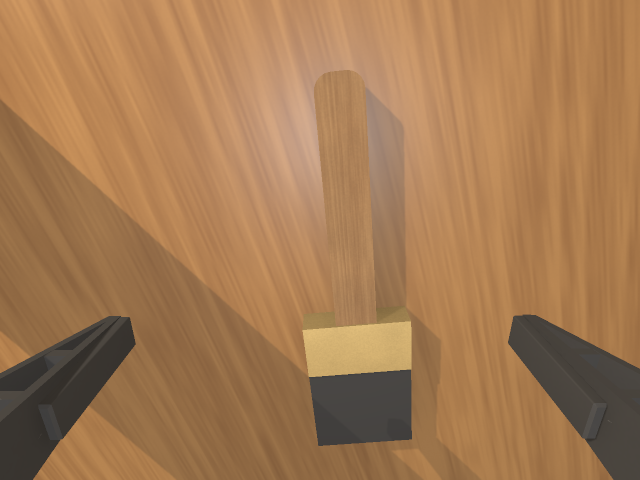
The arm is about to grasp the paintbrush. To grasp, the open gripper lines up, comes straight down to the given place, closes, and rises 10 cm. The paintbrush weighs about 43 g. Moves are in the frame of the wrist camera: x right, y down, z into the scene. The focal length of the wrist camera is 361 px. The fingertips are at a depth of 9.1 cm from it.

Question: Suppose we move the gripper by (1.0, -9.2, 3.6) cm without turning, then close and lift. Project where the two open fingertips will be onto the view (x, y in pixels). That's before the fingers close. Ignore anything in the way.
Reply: (213, 42) and (483, 41)

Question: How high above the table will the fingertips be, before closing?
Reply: 0.4 cm

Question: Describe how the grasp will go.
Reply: The fingers miss it, and close on air.

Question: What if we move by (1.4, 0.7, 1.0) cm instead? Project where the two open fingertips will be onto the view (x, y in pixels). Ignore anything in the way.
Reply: (202, 346) and (540, 345)

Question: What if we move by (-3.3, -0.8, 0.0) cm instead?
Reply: (2, 296) and (377, 295)

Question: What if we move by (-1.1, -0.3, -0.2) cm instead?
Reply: (87, 321) and (470, 320)
